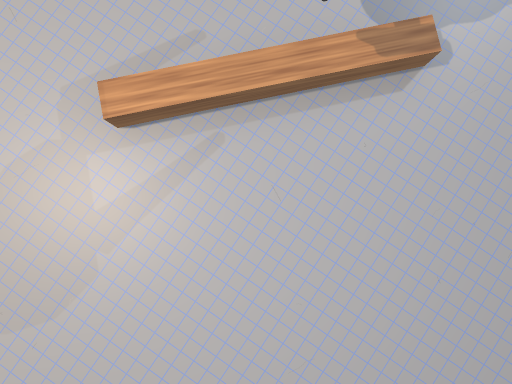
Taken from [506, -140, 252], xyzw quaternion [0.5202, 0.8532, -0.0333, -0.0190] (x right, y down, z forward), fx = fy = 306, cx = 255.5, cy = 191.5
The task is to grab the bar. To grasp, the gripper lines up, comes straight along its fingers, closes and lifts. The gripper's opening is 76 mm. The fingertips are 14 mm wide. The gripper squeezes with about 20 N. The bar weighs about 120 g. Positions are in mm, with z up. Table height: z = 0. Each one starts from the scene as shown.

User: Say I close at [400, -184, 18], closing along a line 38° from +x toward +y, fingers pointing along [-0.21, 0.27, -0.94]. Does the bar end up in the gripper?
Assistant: Yes.

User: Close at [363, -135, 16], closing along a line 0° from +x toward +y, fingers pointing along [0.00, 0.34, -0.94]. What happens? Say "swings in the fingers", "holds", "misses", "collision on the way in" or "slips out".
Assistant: swings in the fingers

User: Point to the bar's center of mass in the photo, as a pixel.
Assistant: [269, 73]

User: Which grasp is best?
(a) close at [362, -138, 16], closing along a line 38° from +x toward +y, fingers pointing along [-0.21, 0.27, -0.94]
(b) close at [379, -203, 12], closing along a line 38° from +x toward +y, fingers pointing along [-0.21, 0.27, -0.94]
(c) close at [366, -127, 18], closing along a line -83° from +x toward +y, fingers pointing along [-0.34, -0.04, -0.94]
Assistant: (a)

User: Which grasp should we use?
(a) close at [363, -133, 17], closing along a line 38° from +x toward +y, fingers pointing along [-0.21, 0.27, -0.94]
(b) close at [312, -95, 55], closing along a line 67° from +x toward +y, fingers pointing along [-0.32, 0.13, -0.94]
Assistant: (a)

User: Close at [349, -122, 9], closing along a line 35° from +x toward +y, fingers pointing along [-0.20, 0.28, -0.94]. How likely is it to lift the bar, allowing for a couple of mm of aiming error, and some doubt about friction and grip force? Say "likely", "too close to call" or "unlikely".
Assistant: likely

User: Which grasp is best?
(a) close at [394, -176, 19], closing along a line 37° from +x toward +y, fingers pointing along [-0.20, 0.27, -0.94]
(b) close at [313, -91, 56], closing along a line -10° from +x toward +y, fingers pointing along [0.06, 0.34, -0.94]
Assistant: (a)

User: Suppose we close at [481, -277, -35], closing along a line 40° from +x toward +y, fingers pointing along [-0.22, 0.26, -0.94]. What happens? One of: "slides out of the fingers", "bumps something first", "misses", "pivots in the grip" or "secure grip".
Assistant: bumps something first
